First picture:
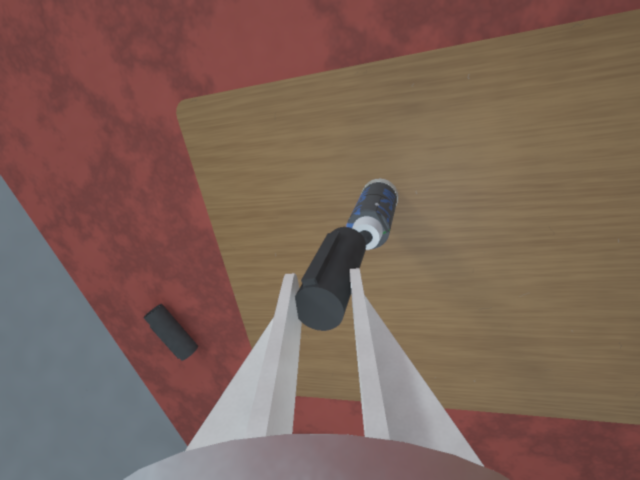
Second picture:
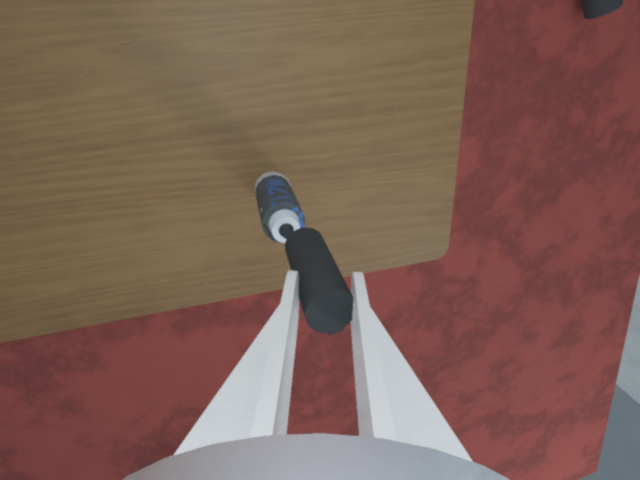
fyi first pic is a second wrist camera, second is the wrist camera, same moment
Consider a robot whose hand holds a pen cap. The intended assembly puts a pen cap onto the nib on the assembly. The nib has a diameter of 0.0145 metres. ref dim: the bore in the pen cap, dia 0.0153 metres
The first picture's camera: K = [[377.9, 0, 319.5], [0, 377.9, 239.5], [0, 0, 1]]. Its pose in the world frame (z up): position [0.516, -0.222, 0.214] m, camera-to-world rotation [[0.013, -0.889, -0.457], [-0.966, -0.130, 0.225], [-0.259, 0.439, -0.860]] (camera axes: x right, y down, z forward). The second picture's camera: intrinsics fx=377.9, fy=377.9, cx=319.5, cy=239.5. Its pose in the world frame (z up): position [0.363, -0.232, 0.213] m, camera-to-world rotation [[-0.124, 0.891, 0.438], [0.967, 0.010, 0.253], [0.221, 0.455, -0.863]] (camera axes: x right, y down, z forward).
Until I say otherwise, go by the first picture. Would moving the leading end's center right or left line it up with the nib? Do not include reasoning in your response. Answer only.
right

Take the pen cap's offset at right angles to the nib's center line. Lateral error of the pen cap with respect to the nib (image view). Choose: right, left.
Left
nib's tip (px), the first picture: (363, 241)
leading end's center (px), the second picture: (304, 244)
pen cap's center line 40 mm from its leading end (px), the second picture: (325, 298)
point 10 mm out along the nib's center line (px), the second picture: (291, 245)
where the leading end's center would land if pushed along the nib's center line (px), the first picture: (349, 237)
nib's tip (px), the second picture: (287, 235)
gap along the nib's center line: 7 mm

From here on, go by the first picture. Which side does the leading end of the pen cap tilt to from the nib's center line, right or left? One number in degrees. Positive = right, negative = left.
0
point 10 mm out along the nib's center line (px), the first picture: (359, 252)
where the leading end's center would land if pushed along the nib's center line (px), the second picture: (301, 237)
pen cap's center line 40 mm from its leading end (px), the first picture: (323, 296)
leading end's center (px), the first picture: (346, 244)
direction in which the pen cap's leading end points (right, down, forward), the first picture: [0.26, -0.44, 0.86]
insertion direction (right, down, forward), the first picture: [0.26, -0.44, 0.86]
